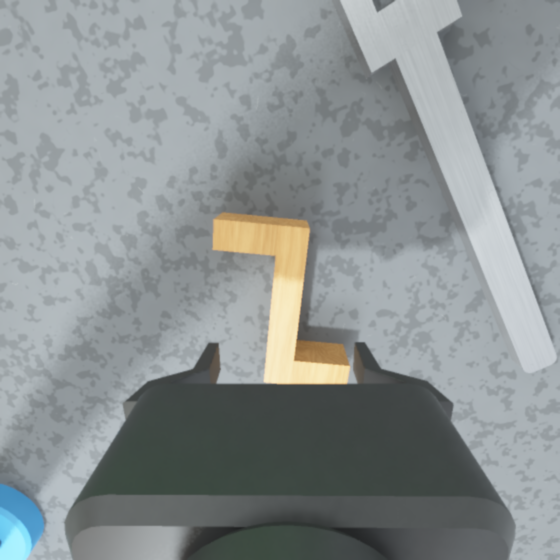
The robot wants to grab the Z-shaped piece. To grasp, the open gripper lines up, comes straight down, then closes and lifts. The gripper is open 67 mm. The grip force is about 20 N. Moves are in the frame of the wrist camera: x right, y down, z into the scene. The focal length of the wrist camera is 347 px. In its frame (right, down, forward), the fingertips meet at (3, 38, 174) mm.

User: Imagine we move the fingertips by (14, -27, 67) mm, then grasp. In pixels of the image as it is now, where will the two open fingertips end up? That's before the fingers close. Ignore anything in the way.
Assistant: (256, 296) and (352, 296)

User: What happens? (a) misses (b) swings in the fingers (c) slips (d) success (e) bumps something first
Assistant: d

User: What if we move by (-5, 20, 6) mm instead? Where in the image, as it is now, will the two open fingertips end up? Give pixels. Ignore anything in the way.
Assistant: (211, 393) and (341, 393)

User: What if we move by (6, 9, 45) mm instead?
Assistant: (242, 355) and (348, 355)

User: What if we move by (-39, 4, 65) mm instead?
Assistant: (178, 342) and (276, 342)

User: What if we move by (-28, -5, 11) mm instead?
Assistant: (170, 342) and (296, 342)
